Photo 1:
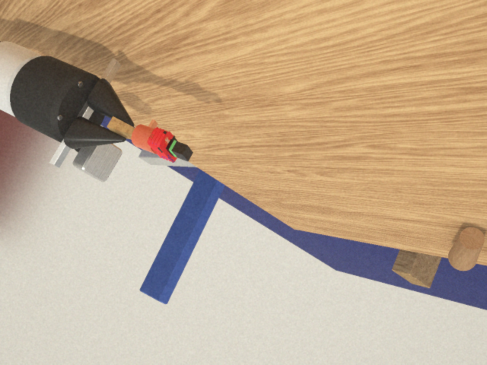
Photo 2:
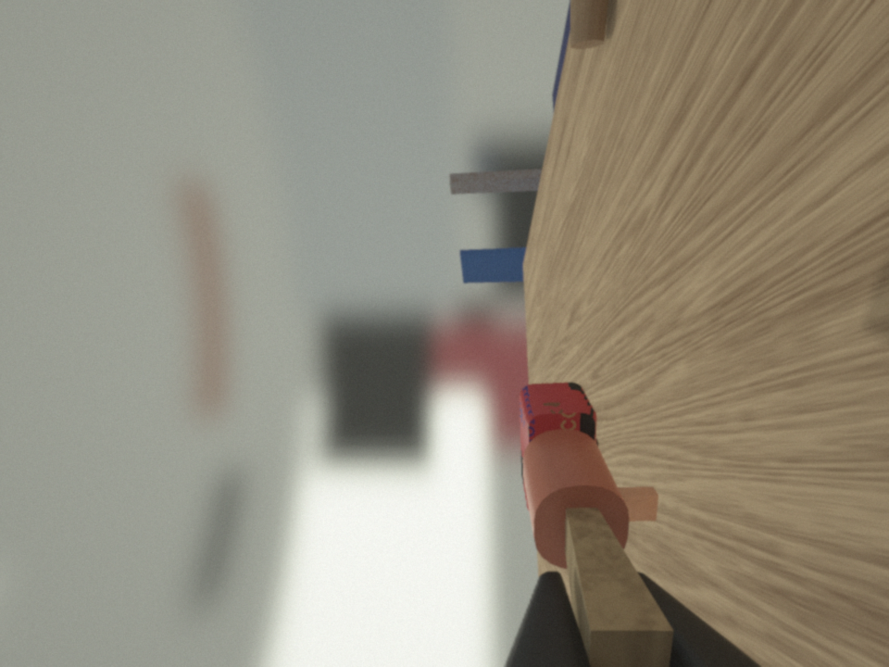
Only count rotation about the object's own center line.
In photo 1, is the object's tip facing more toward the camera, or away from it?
Toward

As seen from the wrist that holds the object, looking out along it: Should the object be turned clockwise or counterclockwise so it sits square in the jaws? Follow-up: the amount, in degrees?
Clockwise, 4°

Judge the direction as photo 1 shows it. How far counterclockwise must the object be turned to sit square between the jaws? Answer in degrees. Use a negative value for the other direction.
+4

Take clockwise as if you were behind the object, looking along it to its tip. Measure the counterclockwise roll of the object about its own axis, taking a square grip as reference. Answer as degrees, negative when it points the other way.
+4
